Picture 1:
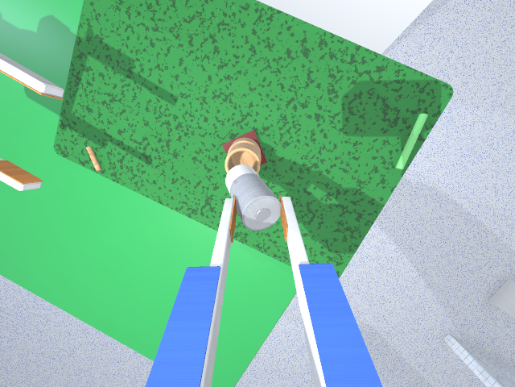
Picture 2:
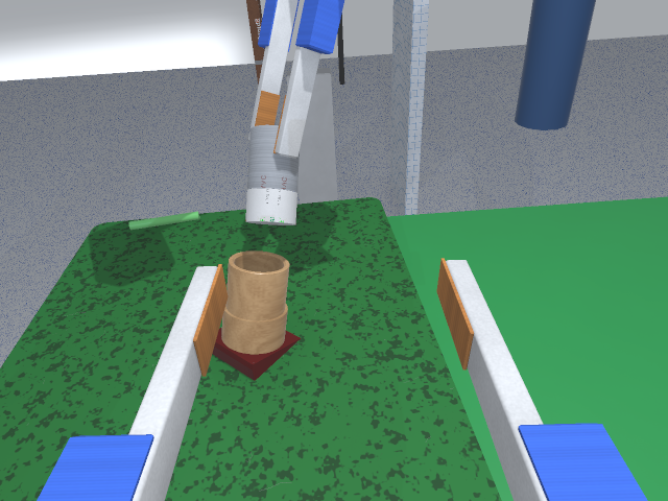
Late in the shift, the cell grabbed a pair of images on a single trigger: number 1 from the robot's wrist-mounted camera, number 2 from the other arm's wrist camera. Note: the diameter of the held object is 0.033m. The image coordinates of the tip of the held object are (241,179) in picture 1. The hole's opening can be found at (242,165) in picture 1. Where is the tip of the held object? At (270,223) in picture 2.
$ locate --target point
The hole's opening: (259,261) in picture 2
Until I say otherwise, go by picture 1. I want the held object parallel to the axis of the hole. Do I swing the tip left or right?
Right
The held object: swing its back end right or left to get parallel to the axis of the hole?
Left
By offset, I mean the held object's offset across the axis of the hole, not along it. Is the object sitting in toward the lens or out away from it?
out
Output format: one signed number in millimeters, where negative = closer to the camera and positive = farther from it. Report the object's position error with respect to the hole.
5.8
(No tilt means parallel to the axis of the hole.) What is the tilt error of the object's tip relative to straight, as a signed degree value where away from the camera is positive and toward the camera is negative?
-2°
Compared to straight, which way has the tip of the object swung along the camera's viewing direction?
Toward the camera
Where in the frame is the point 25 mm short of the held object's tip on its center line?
(248,191)
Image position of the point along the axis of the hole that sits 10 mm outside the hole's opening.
(241,168)
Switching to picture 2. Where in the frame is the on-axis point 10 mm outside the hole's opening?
(260,247)
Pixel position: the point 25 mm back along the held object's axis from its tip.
(272,185)
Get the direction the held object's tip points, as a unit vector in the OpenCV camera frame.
[-0.05, 1.00, 0.01]
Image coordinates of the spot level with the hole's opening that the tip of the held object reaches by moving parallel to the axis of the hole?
(267,260)
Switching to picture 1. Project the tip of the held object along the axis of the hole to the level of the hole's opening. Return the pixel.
(242,170)
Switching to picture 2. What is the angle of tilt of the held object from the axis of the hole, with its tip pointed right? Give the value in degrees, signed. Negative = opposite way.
2
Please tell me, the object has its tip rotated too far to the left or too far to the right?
Too far to the right.
